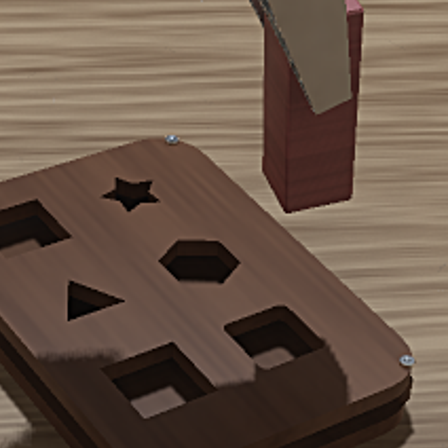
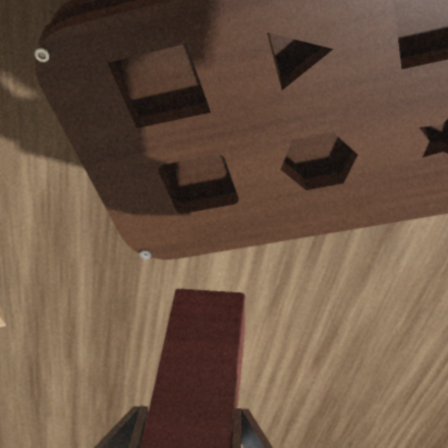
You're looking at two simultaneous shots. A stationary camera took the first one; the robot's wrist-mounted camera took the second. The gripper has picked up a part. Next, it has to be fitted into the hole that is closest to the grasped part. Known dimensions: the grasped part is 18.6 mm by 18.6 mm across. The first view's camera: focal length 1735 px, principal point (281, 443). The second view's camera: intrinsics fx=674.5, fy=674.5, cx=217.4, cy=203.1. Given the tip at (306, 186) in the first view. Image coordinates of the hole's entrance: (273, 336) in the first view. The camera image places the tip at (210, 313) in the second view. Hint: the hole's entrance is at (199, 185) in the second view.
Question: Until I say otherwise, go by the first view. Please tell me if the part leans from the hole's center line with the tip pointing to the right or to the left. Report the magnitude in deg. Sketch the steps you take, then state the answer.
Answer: Tip at (306, 186)
20 mm back along its center line: (309, 124)
If it were straight, that would be at (314, 120)
The difference has a component of 4.6 px to the left
At about 4.0 px/mm, that's 4.6 / 4.0 = 1.2 mm
Its rear end leans asin(1.2 / 20) = 3° that way, so its tip points to the right
Answer: 3 degrees right

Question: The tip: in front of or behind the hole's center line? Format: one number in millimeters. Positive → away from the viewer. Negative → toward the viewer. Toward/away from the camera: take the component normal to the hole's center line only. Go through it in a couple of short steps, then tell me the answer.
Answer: The first view: tip at (306, 186), hole at (273, 336)
The second view: tip at (210, 313), hole at (199, 185)
Let g be the gap along the axis, d the offset away from the first view's camera, and s the offset to the right in the first view
s ≈ 4.4 mm
In the first view it looks 39.3 mm out along the axis: 0.77 g + 0.64 d = 39.3
In the second view it looks 6.3 mm across the axis (right is positive): 0.95 d - 0.3 s = 6.3
Solving: g = 44.4 mm, d = 8.0 mm
Answer: 8.0

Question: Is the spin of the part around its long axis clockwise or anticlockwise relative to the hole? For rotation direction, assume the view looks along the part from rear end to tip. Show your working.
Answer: Across its tip, its midline runs from (275, 192) to (337, 179)
Matched to the hole, that would run from (279, 198) to (333, 174)
So it's rolled about 15° clockwise
Answer: Clockwise

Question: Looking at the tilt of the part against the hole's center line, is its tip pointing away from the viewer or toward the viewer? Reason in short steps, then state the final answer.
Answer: Tip at (306, 186)
20 mm back along its center line: (309, 124)
If it were straight, that would be at (314, 120)
The difference has a component of 4.1 px toward the viewer
At about 2.18 px/mm, that's 4.1 / 2.18 = 1.9 mm
Its rear end leans asin(1.9 / 20) = 5° that way, so its tip points away from the viewer
Answer: Away

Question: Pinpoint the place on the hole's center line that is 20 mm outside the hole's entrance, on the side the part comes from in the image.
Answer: (279, 277)

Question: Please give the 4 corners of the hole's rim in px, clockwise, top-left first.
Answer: (220, 326), (283, 303), (327, 345), (263, 370)

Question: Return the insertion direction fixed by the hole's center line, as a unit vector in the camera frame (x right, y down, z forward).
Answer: [-0.08, 0.73, 0.68]

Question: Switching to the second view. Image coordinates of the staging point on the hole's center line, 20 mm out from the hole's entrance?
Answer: (195, 230)

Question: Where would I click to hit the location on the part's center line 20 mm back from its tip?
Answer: (201, 372)

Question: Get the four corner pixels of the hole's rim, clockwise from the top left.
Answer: (156, 166), (222, 152), (240, 203), (177, 214)

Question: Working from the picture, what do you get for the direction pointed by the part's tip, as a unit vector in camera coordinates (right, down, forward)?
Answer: [0.11, -0.60, 0.79]

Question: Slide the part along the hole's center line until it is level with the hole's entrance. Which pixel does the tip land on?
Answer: (217, 202)

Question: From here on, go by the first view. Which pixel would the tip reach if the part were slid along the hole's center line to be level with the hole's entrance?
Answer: (291, 319)
